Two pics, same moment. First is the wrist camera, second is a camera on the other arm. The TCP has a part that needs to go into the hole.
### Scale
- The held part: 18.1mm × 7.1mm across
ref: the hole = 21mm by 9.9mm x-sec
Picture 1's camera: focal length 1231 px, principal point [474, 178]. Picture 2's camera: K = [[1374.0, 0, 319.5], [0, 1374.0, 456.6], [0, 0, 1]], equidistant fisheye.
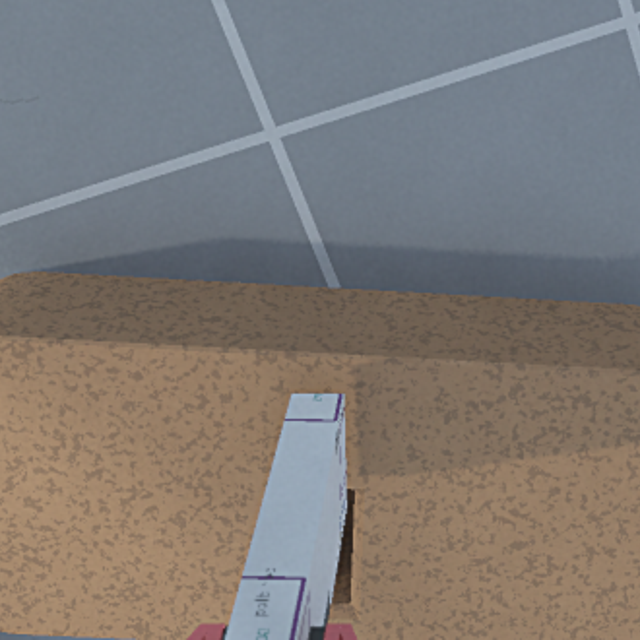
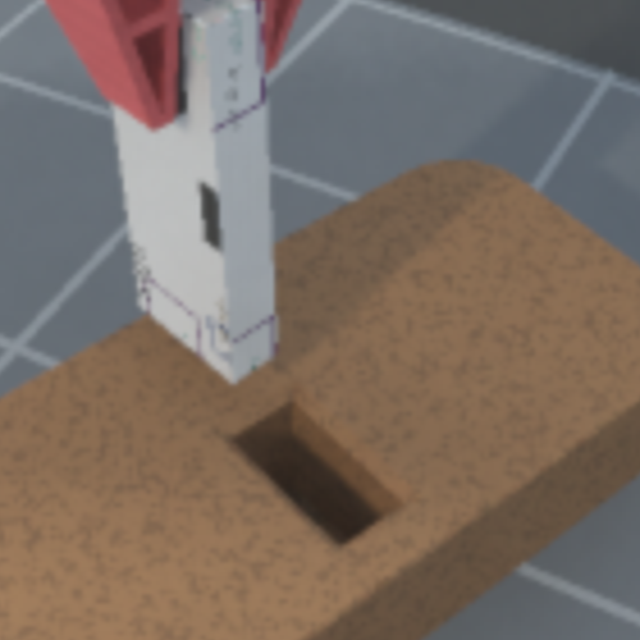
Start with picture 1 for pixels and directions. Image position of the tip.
[320, 450]
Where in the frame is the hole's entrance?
[318, 553]
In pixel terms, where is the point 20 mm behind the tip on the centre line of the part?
[300, 540]
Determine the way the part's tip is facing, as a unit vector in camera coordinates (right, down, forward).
[0.00, -0.35, 0.94]
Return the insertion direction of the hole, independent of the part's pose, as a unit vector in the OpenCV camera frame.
[-0.01, -0.36, 0.93]
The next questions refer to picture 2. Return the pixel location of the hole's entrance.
[315, 462]
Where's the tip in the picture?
[207, 330]
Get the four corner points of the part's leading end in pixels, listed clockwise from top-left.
[140, 307], [183, 280], [277, 354], [233, 384]
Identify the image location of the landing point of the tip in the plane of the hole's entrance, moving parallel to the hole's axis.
[209, 358]
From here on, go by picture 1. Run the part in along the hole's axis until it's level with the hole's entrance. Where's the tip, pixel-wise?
[323, 429]
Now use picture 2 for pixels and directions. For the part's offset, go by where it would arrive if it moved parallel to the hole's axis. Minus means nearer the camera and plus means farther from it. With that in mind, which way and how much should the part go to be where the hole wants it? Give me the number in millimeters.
-17.3 mm
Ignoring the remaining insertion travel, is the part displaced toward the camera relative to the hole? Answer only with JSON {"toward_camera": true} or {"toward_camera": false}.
{"toward_camera": false}
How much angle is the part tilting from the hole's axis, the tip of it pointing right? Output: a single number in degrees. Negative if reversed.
1
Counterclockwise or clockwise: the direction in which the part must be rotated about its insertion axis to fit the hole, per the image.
clockwise
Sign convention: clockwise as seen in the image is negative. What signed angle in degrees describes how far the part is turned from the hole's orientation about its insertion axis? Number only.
3
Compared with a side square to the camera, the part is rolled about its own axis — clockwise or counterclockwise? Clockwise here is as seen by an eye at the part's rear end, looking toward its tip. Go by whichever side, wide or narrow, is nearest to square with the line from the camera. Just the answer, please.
counterclockwise
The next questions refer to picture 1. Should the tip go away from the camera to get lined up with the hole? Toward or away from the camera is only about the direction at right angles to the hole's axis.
yes
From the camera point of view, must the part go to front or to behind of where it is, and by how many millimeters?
To behind, 21.3 mm
